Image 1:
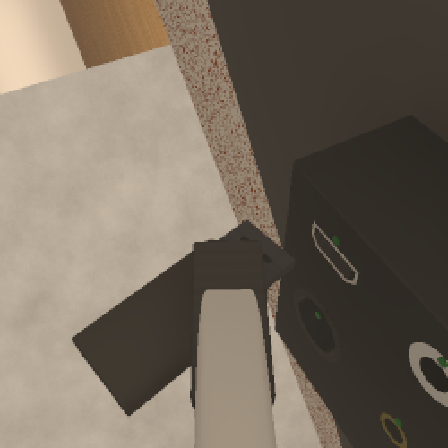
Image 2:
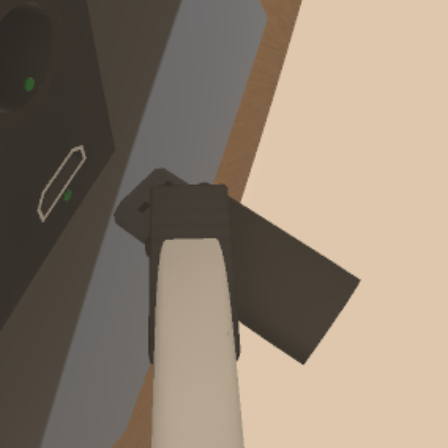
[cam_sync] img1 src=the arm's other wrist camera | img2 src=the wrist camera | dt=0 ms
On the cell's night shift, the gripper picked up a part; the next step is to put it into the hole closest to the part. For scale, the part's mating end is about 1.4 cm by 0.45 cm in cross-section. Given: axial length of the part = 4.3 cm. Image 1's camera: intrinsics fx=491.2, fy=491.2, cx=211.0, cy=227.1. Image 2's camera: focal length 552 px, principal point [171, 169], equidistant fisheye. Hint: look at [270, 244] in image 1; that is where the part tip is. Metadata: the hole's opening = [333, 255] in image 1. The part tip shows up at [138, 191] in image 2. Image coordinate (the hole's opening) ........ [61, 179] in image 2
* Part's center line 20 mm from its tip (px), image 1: [197, 300]
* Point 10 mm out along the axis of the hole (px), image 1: [293, 273]
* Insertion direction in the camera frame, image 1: [0.89, -0.37, 0.26]
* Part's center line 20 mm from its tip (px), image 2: [224, 249]
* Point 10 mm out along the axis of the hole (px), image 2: [108, 198]
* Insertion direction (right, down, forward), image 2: [-0.90, -0.33, 0.28]
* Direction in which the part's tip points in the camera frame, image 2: [-0.77, -0.49, 0.41]
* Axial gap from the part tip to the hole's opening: 12.4 mm
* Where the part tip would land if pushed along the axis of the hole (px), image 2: [82, 169]
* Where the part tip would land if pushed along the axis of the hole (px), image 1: [319, 223]
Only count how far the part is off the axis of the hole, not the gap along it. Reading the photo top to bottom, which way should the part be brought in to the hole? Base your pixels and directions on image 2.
Toward the bottom
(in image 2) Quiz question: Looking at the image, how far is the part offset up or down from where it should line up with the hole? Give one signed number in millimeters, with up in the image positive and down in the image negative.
+3.2 mm
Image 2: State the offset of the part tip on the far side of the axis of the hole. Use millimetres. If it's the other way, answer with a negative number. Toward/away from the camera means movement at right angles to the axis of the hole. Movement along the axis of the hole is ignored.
6.9
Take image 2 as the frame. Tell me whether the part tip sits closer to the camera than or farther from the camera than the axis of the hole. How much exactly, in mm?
6.9 mm farther
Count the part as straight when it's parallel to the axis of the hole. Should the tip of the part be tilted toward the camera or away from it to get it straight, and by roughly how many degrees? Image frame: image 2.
Toward the camera, 7°
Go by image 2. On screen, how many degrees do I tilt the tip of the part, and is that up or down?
12°, down
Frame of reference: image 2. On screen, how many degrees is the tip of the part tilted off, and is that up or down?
12°, up
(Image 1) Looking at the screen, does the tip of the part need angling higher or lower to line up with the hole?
Lower
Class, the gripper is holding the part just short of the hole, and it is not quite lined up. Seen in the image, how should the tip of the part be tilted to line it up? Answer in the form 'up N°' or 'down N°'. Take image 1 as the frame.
down 13°
